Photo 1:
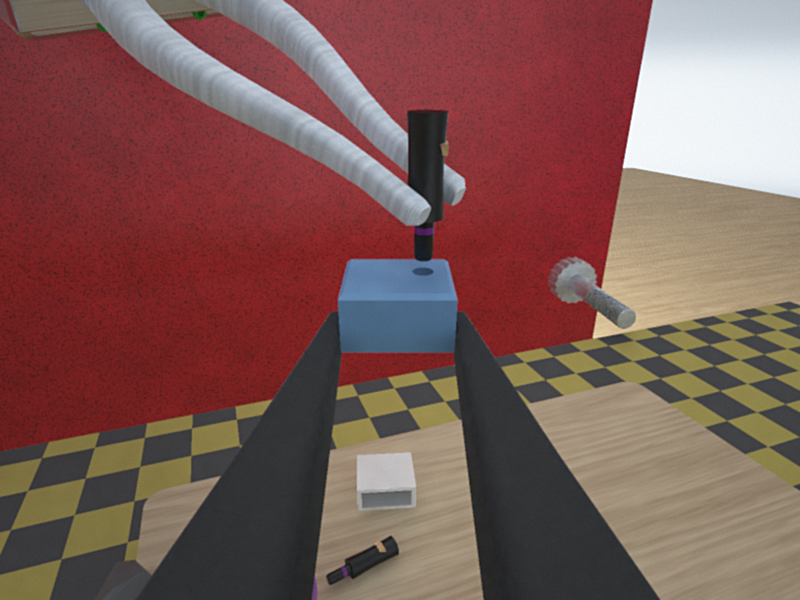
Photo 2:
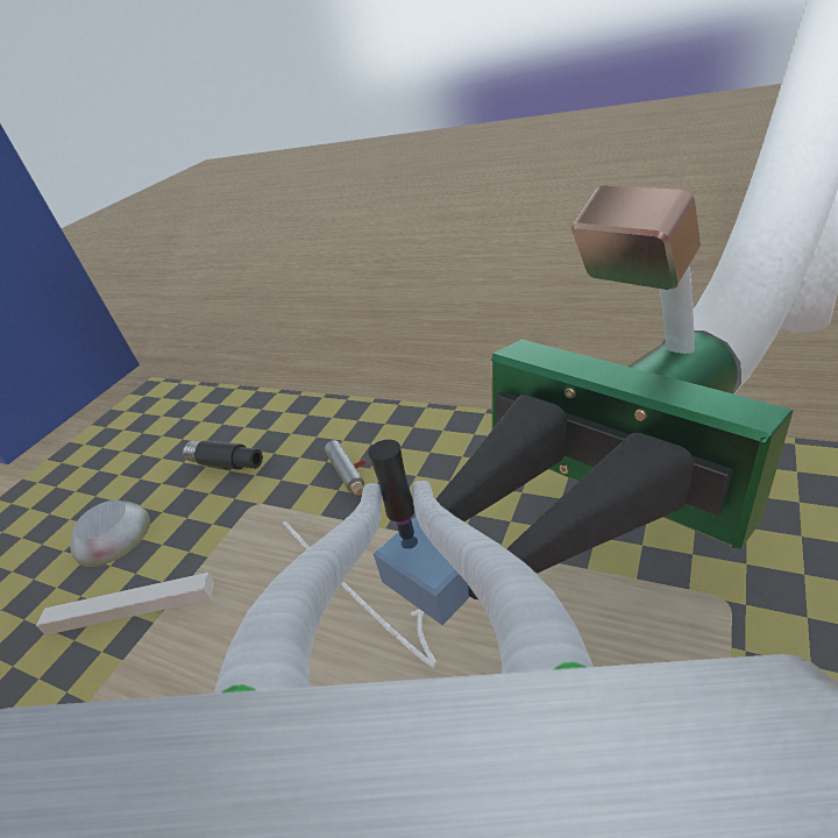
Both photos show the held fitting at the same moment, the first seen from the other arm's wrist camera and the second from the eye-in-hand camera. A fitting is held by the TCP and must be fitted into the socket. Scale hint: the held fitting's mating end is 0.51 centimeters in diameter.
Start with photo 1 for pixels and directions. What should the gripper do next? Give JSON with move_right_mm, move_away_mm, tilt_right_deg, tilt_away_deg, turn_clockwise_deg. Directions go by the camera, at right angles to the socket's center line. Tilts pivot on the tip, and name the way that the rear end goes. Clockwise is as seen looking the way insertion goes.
{"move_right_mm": 0.0, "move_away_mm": 0.0, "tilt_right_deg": 0, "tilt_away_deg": 0, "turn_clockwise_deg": 0}
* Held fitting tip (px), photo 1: [423, 258]
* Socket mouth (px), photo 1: [422, 271]
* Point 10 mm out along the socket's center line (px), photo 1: [423, 235]
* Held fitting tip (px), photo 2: [407, 534]
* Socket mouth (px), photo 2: [409, 542]
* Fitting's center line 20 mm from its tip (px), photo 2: [395, 490]
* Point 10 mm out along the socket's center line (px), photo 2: [403, 521]
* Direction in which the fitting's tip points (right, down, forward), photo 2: [0.18, 0.81, 0.57]
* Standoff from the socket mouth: 3.6 mm
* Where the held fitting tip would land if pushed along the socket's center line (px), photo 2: [409, 542]
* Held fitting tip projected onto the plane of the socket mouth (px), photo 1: [423, 271]
